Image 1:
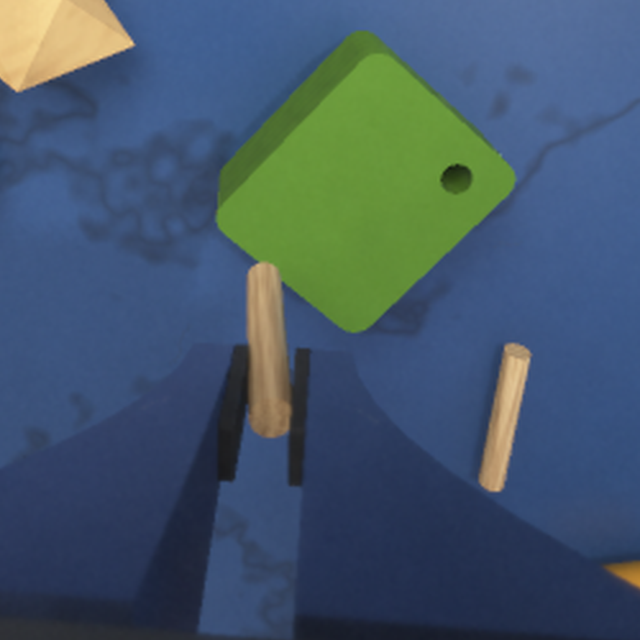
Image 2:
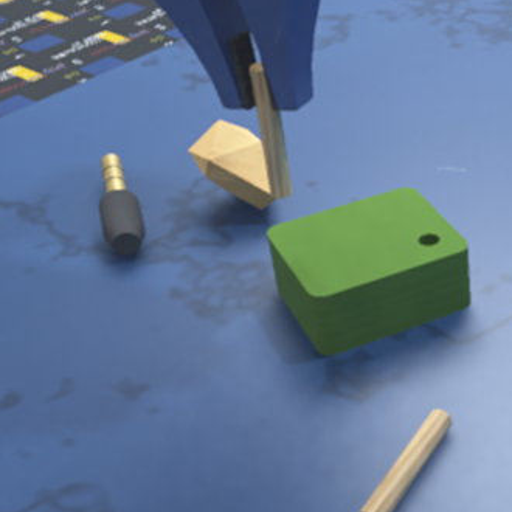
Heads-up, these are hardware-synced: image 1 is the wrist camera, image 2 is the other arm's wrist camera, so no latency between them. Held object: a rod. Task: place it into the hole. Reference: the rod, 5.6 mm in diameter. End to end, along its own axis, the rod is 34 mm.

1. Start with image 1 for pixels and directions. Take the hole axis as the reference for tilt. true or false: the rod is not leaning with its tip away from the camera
false
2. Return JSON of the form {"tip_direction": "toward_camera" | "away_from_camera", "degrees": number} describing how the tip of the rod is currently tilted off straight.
{"tip_direction": "away_from_camera", "degrees": 1.6}
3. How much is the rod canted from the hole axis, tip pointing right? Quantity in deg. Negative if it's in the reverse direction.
-0.6
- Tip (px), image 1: (263, 278)
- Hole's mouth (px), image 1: (456, 179)
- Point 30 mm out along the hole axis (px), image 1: (512, 263)
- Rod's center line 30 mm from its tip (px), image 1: (270, 395)
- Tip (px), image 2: (281, 193)
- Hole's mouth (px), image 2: (429, 239)
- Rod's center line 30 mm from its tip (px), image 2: (264, 83)
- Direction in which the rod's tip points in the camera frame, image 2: [0.02, 0.81, 0.58]
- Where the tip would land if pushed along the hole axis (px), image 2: (289, 241)
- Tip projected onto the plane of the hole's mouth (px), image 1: (261, 236)
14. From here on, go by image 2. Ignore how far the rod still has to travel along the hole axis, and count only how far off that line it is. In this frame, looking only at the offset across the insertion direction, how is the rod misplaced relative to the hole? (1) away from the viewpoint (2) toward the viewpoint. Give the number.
1
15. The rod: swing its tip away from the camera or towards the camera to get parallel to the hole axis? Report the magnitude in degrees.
Away, 1.5 deg
